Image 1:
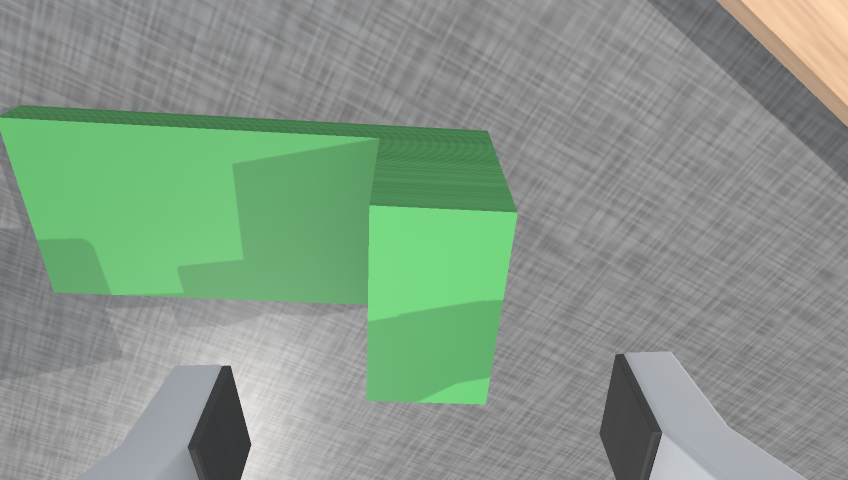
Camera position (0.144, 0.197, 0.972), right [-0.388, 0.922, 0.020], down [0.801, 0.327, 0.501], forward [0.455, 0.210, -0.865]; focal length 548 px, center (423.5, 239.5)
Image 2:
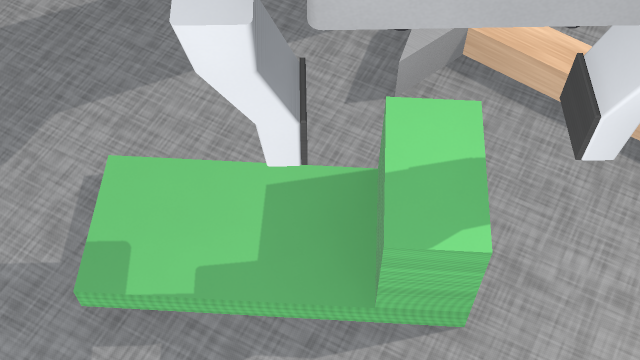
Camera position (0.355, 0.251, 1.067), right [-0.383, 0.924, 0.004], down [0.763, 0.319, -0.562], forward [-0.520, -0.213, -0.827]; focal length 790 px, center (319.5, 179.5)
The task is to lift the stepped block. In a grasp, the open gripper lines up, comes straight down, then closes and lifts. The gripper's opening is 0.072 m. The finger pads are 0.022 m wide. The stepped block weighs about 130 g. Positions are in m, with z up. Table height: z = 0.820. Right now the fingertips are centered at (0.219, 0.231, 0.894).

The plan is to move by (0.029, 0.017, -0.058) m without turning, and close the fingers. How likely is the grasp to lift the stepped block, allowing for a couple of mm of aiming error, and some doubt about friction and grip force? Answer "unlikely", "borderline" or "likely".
borderline
